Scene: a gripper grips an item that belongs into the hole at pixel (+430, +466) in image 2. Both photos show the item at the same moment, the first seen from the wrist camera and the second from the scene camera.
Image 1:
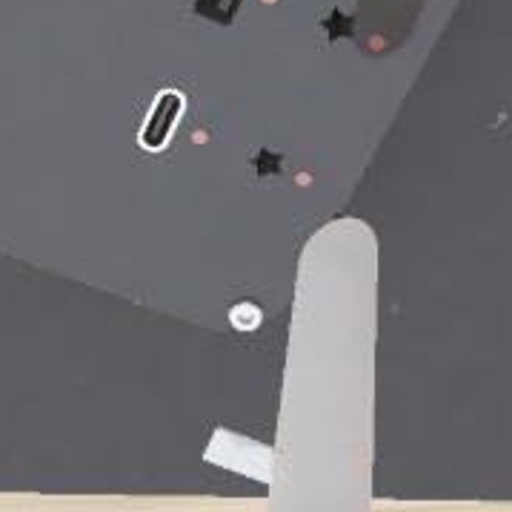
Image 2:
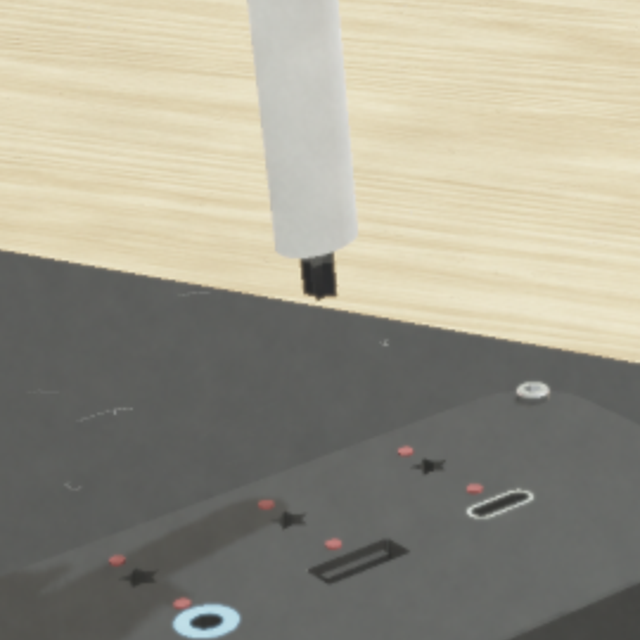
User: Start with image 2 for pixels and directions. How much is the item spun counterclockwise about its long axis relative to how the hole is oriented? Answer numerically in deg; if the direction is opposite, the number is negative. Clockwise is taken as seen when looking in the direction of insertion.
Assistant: 1
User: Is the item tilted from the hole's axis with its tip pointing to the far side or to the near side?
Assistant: far side
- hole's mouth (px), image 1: [267, 162]
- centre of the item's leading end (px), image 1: [340, 227]
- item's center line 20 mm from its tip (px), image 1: [332, 327]
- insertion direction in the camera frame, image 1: [-0.03, -0.42, 0.91]
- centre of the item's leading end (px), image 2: [322, 293]
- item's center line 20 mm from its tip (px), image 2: [307, 145]
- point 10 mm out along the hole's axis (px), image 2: [425, 397]
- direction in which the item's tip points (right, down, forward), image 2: [0.04, 0.79, 0.61]
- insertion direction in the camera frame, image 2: [0.03, 0.84, 0.55]
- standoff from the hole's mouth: 25.8 mm
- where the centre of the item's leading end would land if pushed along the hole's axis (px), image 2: [338, 475]
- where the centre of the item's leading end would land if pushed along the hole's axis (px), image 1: [342, 117]
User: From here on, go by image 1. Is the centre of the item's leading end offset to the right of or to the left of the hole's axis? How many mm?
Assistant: 9.6 mm right
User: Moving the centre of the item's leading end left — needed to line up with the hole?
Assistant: yes
